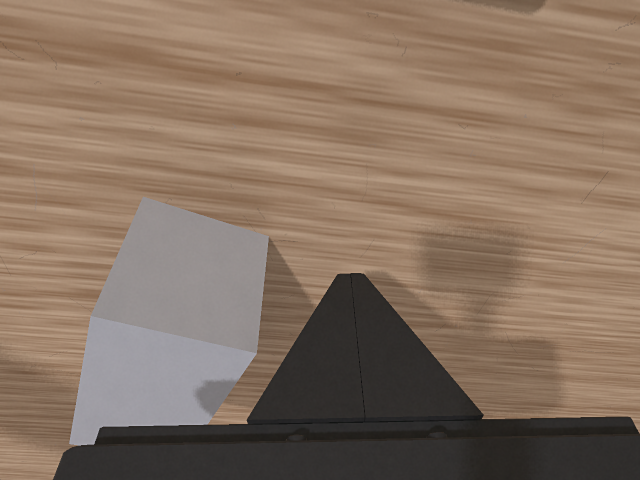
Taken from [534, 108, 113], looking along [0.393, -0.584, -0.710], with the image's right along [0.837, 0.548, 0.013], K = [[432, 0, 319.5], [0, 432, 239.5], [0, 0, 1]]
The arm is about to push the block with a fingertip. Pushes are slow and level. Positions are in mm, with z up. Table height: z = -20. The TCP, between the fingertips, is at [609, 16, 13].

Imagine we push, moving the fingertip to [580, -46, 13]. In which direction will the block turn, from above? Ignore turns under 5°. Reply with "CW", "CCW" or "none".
CCW
